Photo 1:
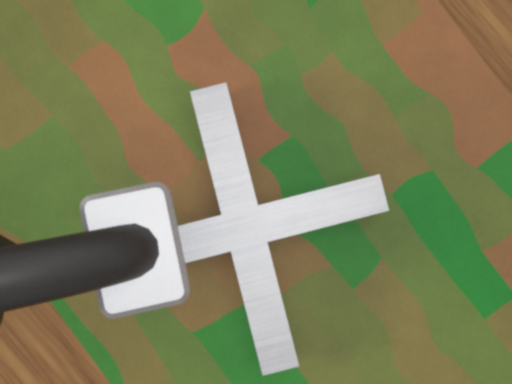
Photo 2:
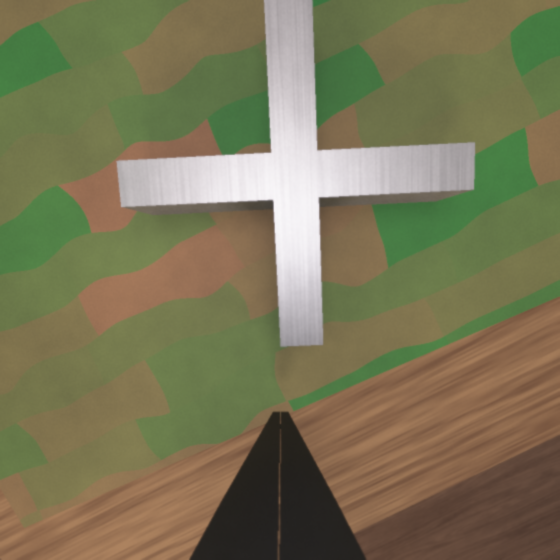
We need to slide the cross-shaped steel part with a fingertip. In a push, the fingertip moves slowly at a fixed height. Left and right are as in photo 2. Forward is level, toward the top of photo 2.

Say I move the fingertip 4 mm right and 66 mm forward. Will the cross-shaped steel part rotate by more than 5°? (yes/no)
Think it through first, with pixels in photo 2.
The push goes from (280, 419) to (290, 276).
In photo 2, it goes mostly up.
The center of mass is at (293, 183).
The push's line passes through the center of mass.
Pushing up, through the center of mass, slides it with almost no turn.
Answer: no

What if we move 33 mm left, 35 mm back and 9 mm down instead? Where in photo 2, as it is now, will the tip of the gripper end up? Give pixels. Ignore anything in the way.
(215, 473)
